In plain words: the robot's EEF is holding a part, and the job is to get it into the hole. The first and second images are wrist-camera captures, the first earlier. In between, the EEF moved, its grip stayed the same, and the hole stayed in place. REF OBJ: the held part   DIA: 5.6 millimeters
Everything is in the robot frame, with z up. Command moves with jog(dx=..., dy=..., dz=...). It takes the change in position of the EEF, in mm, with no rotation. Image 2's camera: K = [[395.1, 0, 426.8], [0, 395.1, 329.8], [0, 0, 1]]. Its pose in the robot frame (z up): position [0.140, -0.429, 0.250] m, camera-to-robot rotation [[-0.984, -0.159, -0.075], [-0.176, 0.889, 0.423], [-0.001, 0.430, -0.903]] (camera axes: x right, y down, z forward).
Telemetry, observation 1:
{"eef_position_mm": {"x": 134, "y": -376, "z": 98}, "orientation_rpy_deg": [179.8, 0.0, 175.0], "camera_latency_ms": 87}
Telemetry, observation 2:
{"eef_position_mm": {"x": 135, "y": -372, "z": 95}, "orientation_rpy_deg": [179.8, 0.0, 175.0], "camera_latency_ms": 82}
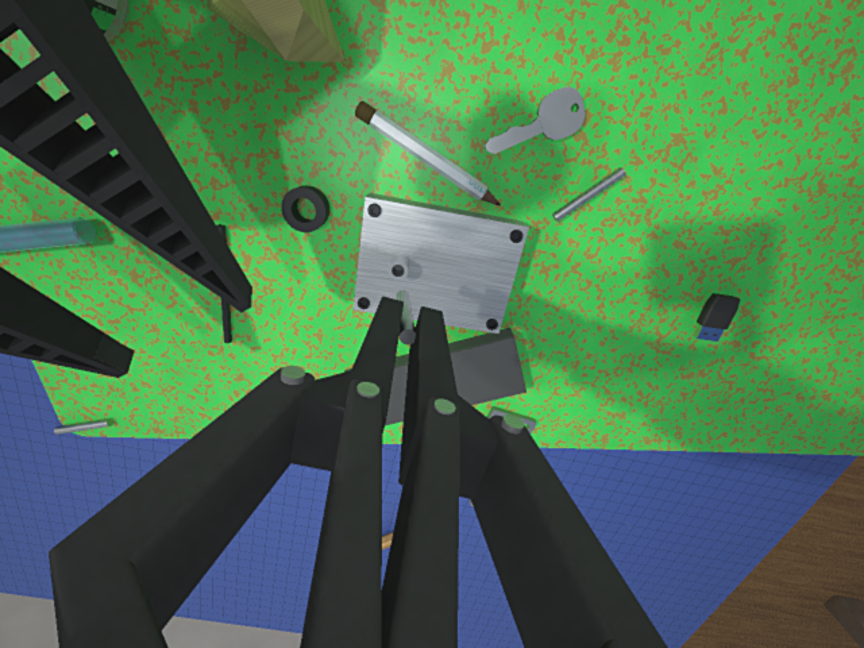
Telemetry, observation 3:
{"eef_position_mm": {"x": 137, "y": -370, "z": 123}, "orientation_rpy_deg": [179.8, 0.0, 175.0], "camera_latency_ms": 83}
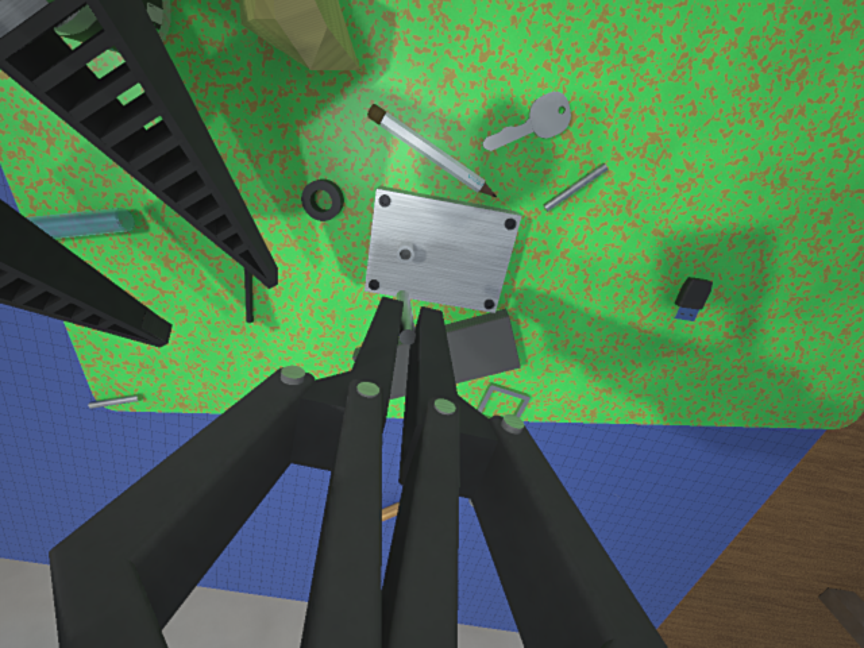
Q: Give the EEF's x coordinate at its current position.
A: 137 mm

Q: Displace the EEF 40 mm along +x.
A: jog(dx=40, dy=0, dz=0)

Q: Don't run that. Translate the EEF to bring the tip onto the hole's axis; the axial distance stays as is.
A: jog(dx=2, dy=0, dz=0)
